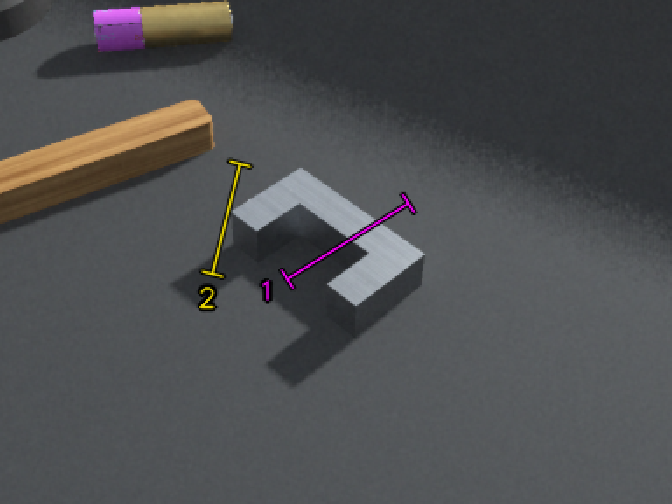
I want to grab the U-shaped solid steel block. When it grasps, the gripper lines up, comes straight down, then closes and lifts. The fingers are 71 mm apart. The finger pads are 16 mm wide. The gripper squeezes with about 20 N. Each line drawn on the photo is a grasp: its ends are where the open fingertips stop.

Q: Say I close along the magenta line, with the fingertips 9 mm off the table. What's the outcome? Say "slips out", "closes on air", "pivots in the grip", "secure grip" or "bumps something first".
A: secure grip
